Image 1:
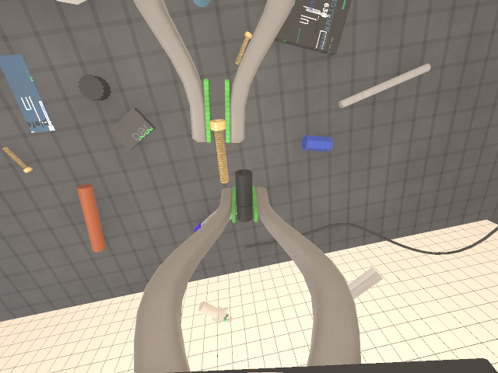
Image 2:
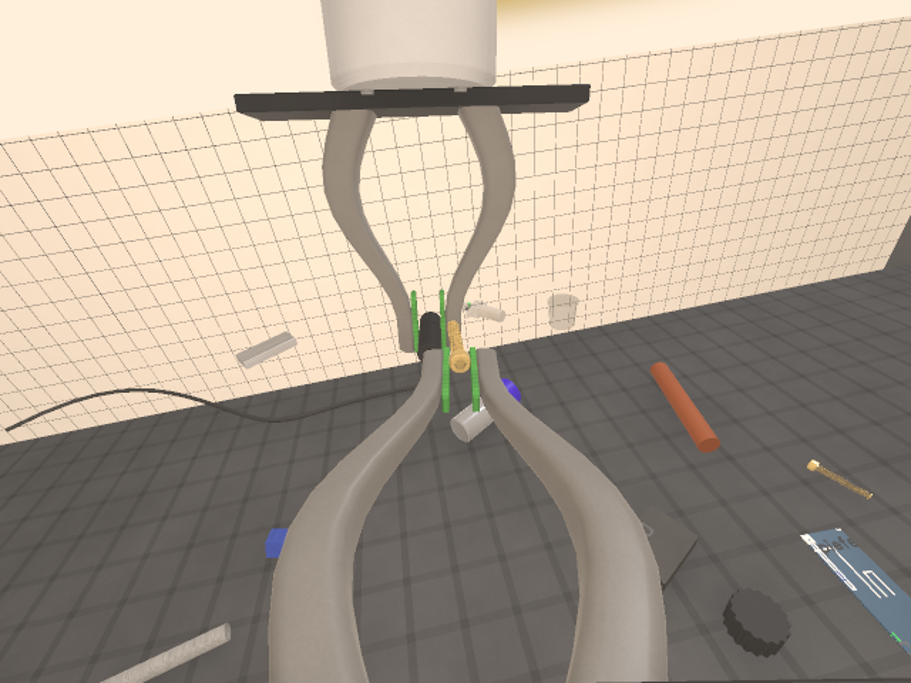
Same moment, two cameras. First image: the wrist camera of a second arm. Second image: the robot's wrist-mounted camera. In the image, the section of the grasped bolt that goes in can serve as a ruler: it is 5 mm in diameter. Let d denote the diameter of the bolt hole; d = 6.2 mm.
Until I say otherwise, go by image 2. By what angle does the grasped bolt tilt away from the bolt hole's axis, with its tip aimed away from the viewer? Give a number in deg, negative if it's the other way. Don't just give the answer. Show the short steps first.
If it were straight, the grasped bolt would be seen about 27° from end-on
It's seen about 24° from end-on
Its tail end leans 27 - 24 = 3° toward the viewer, so its tip points away from the viewer
Answer: 3

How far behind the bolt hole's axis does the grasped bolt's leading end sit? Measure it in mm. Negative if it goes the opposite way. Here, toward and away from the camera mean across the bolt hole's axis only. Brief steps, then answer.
Image 2: tip at (452, 325), bolt hole at (429, 354)
Image 1: tip at (224, 181), bolt hole at (243, 172)
Let g be the gap along the axis, d the offset away from image 2's camera, and s the offset to the right in image 2
s ≈ 10.5 mm
In image 2 it looks -12.8 mm out along the axis: 0.52 g + 0.86 d - 0.05 s = -12.8
In image 1 it looks -5.0 mm out along the axis: 0.93 g + 0.37 d + 0.01 s = -5.0
Solving: g = 0.2 mm, d = -14.4 mm
Answer: -14.4
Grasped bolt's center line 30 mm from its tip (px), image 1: (218, 128)
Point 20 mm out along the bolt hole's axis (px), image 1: (242, 140)
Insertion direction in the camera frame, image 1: [0.01, 0.90, 0.43]
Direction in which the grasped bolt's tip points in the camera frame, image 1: [0.05, 0.88, 0.48]
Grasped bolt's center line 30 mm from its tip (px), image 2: (459, 358)
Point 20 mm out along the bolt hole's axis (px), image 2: (428, 380)
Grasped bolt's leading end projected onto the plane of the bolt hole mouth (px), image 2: (452, 325)
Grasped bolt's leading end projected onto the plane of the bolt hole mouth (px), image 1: (224, 181)

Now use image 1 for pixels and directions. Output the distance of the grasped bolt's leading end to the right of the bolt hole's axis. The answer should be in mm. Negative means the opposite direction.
-11.6

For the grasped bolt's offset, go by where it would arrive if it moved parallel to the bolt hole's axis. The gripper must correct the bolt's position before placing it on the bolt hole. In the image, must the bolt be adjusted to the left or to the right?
To the right
